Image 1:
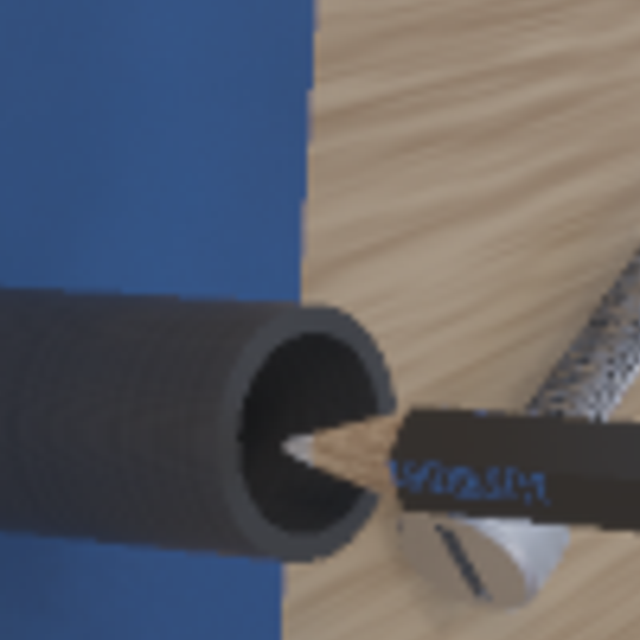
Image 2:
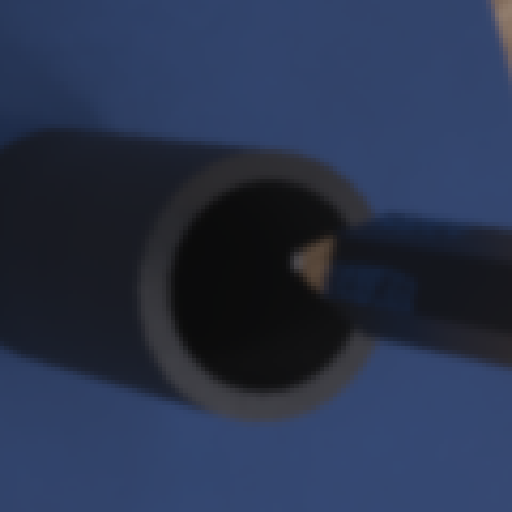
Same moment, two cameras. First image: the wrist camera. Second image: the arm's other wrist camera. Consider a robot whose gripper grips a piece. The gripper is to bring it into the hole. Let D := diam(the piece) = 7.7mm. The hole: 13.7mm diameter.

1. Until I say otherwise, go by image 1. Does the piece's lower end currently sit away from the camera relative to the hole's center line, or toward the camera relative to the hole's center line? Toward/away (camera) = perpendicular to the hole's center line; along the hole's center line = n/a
Toward

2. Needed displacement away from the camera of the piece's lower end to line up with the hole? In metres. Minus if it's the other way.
0.0024
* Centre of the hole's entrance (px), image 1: (311, 433)
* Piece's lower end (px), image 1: (287, 446)
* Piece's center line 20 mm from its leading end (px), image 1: (540, 468)
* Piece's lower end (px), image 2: (298, 260)
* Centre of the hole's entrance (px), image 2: (268, 286)
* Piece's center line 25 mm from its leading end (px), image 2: (485, 293)
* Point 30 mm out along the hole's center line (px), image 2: (494, 331)
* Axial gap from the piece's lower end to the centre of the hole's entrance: 0.0002 m
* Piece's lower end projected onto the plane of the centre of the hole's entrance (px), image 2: (297, 260)
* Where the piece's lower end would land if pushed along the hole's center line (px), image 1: (285, 446)

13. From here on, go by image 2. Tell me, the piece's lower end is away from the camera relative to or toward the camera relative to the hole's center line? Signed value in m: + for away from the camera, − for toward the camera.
0.0017
